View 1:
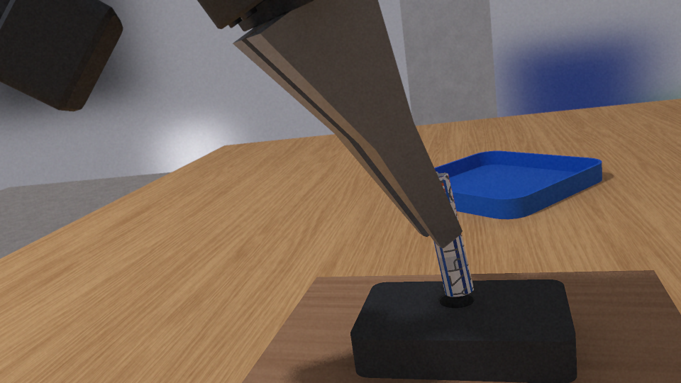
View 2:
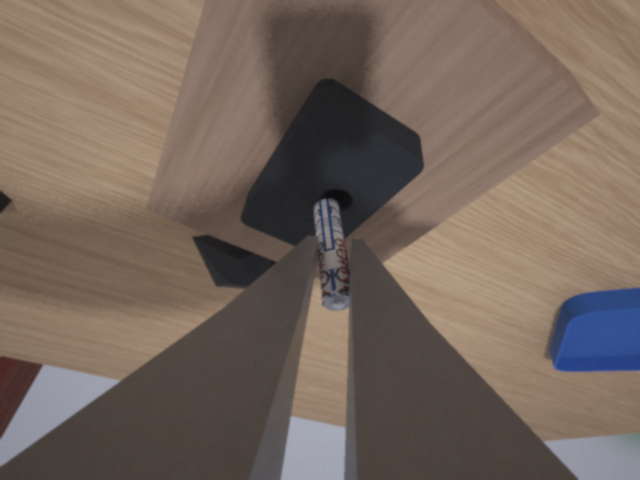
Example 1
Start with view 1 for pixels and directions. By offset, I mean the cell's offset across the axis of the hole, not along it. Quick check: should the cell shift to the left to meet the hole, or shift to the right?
It should shift to the left.
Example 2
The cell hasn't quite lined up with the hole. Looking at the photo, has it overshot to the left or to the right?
It has overshot to the right.
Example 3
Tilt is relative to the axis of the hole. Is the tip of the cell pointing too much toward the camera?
Yes
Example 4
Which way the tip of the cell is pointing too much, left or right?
It points too much to the right.
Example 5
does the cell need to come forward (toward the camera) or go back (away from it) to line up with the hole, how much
back, 3.6 mm
